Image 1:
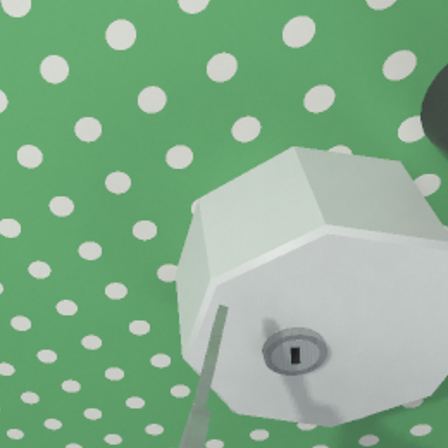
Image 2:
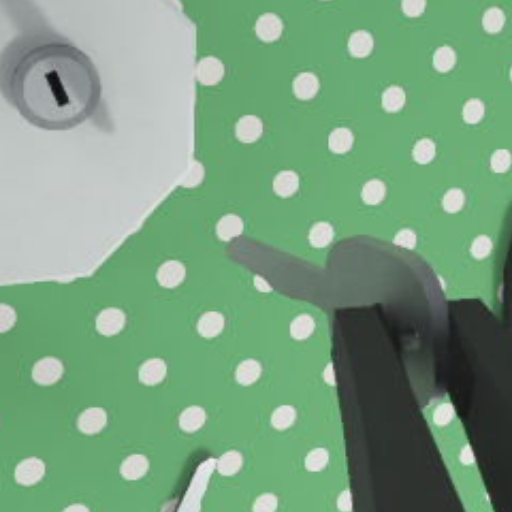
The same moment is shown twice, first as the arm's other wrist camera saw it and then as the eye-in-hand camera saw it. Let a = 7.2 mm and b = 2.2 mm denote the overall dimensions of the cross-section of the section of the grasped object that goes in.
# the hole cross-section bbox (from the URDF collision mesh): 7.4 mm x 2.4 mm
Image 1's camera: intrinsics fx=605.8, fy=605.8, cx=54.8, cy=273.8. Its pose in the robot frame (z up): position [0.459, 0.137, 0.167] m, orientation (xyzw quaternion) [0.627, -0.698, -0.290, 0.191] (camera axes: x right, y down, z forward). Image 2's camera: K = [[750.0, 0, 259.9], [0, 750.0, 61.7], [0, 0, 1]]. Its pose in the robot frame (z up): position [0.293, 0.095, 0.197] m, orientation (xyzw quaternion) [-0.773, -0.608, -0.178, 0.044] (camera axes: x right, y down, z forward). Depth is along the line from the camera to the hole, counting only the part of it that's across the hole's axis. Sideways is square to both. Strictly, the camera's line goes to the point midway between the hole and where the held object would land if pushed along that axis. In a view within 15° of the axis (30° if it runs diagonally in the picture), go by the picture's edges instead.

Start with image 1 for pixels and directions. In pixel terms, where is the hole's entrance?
(295, 355)
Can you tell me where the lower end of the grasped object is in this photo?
(222, 308)
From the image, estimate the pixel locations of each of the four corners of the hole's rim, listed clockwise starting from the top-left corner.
(290, 347), (299, 346), (300, 363), (291, 364)
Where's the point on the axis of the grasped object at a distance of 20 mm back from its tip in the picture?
(206, 376)
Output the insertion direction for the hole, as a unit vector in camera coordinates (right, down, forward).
[0.10, -0.64, 0.76]
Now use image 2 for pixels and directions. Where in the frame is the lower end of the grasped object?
(230, 250)
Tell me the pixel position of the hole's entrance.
(57, 88)
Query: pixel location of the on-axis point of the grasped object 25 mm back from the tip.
(307, 284)
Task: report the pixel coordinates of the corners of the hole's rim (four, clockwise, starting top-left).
(44, 74), (55, 69), (70, 102), (59, 107)
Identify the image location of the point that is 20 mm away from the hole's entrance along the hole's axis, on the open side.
(66, 109)
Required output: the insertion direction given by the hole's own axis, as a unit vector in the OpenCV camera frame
[-0.33, -0.15, 0.93]
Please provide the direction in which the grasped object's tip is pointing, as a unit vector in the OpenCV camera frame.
[-0.55, -0.03, 0.83]
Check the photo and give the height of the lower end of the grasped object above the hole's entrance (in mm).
18.0
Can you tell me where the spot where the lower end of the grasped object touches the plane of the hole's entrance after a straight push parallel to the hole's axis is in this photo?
(206, 218)
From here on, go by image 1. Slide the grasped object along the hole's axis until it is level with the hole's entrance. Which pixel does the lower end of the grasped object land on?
(214, 259)
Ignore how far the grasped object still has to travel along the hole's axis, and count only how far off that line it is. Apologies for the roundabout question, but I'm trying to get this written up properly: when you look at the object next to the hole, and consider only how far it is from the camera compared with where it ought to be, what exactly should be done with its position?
Move it farther from the camera
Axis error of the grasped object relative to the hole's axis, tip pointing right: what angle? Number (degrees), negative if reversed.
16
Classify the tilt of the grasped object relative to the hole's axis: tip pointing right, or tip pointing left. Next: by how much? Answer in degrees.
16° right
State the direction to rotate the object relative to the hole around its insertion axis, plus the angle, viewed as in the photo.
counterclockwise, 19°
